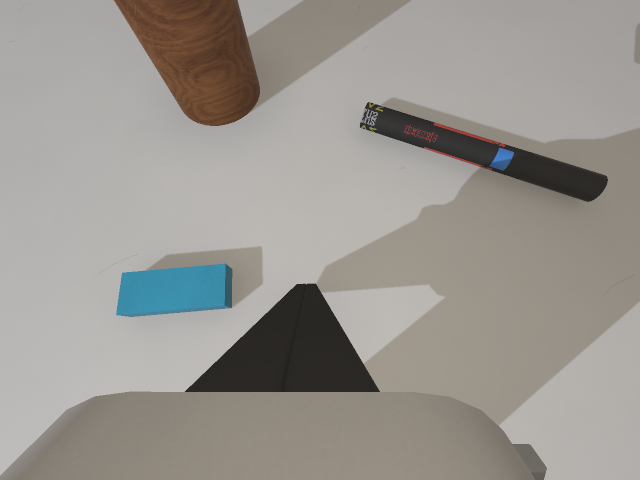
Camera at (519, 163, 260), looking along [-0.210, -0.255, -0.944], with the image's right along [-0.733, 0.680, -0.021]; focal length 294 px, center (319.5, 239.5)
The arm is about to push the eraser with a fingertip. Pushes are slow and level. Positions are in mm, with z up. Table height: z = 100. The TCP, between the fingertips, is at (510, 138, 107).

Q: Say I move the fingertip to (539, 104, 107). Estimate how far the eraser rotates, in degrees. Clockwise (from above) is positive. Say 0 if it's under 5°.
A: 0
